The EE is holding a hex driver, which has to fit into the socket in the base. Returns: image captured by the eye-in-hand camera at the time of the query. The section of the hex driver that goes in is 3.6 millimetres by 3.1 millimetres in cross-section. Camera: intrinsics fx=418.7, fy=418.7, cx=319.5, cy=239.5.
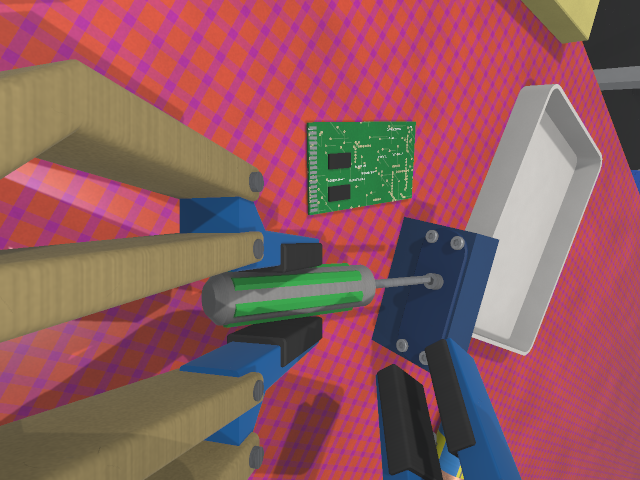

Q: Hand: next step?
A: Swing the hex driver's tail end 7.9 degrees toward the top of the picture, pivoting on its tip. Turn it 12.4 degrees clockwise, as seen from its tail end. Shift the hex driver 1 mm toward the bottom of the picture and 1 mm further from the camera. Then push it straight in.
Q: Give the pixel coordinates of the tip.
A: (428, 279)
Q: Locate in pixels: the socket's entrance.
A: (430, 280)
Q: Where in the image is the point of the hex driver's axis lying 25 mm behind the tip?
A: (390, 282)
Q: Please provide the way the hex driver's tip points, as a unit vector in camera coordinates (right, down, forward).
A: [0.79, 0.00, 0.62]
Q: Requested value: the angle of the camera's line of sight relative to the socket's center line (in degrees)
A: 35.1 degrees
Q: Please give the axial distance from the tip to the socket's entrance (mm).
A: 4 mm
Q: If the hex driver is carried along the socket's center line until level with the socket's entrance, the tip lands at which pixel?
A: (432, 279)
